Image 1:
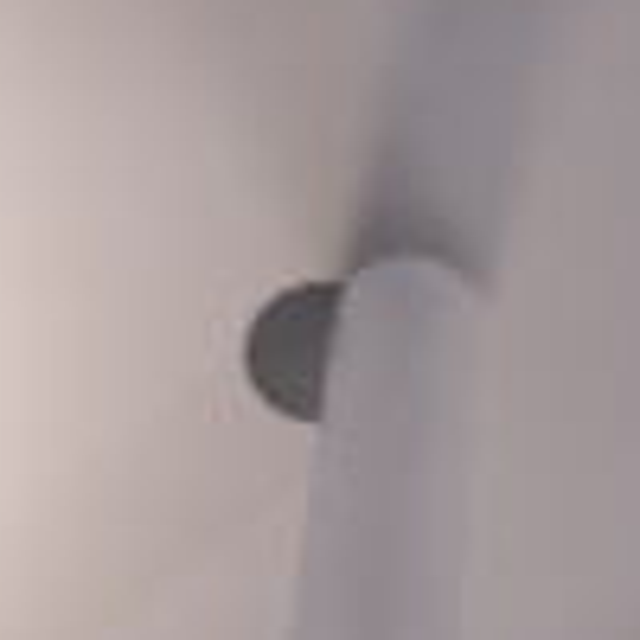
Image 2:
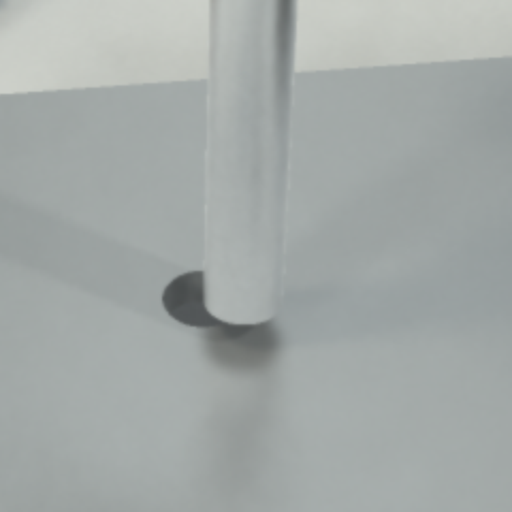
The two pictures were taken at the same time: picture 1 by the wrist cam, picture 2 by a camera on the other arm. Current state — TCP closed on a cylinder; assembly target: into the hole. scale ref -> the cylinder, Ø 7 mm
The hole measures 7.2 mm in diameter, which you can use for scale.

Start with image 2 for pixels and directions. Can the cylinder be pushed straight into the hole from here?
No. Swing the cylinder's back end 7° to the near side, pivoting on its leading end. Shift the cylinder 3.6 mm left and 2.7 mm to the far side. Then push it straight in.
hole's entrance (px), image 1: [321, 353]
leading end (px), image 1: [409, 329]
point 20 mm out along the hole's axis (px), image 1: [347, 546]
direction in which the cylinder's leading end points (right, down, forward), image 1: [-0.02, -0.47, 0.88]
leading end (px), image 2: [243, 299]
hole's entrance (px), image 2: [202, 298]
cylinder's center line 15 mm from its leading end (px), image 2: [247, 160]
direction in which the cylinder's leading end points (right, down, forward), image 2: [0.05, 0.77, 0.64]
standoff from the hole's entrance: 2.7 mm
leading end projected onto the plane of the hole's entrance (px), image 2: [242, 320]
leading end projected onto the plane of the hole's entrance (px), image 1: [405, 305]
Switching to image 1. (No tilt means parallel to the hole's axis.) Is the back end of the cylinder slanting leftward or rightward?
It slants leftward.
